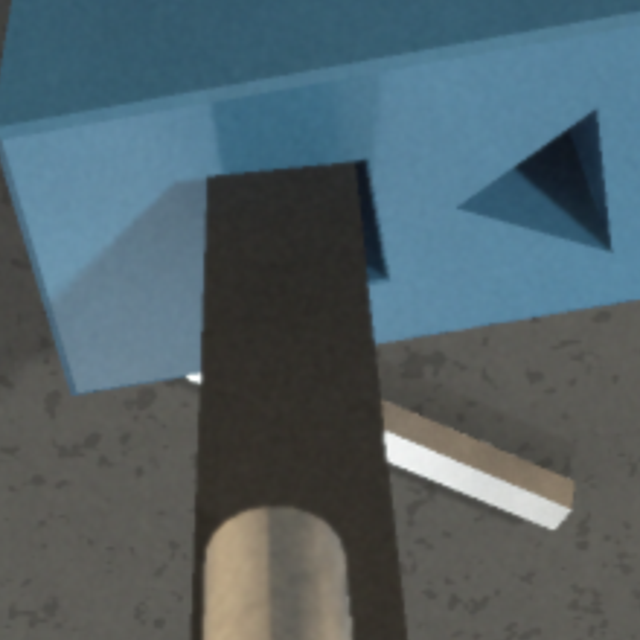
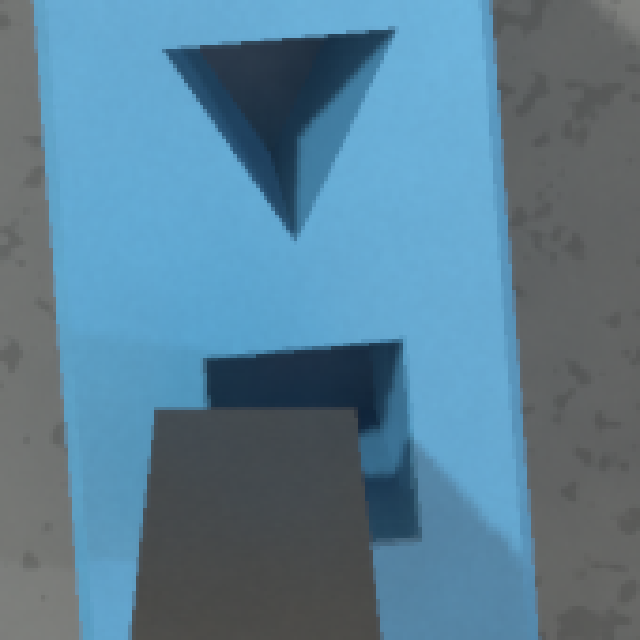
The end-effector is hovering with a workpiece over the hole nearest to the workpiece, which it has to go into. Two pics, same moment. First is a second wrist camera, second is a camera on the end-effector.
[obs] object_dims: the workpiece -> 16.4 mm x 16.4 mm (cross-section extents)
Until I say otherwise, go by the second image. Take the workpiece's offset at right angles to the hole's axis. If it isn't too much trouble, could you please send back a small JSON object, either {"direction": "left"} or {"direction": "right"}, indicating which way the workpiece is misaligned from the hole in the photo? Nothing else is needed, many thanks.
{"direction": "left"}
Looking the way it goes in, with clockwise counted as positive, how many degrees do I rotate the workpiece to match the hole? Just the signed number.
-4
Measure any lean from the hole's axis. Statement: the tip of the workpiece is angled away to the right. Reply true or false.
true
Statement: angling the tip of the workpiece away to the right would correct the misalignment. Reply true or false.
false
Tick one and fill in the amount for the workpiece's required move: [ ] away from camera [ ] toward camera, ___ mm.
Toward camera, 1 mm
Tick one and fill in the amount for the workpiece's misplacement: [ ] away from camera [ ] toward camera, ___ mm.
Away from camera, 1 mm
